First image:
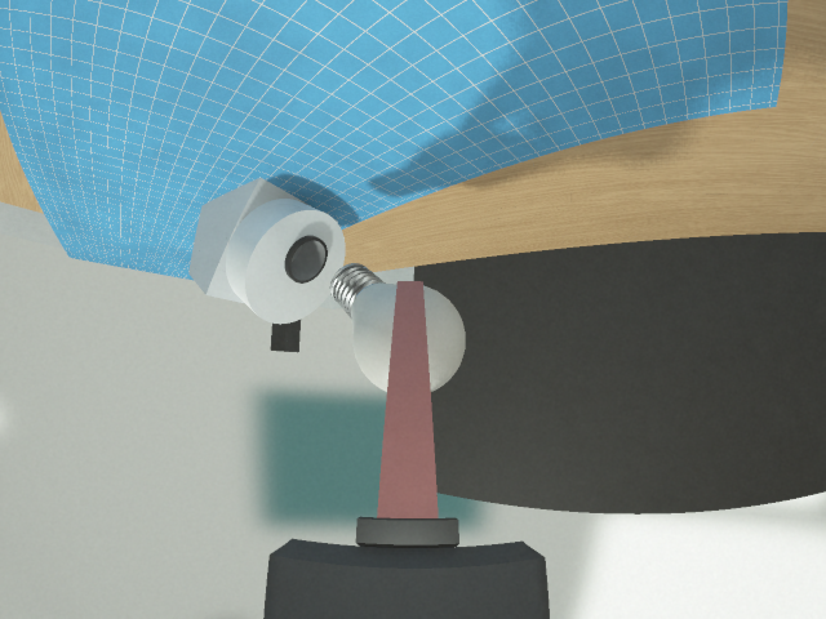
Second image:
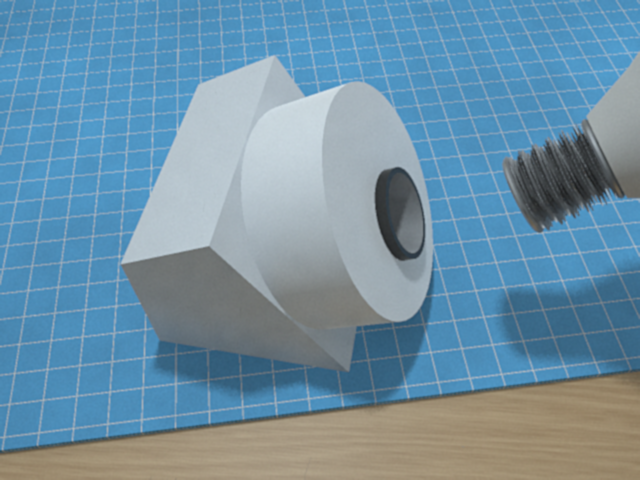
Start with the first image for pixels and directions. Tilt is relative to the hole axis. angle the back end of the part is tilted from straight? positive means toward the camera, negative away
+12°
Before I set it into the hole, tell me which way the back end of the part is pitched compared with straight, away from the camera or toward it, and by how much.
Toward the camera by 12°
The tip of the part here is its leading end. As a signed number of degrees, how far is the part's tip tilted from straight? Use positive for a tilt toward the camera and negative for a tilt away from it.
-12°
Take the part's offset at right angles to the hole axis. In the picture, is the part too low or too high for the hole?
It's too high in the picture.
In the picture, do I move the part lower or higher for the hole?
Move it lower in the picture.
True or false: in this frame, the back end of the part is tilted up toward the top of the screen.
False
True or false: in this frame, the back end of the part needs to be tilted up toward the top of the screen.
True
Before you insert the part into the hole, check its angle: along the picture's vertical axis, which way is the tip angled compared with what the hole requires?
Up
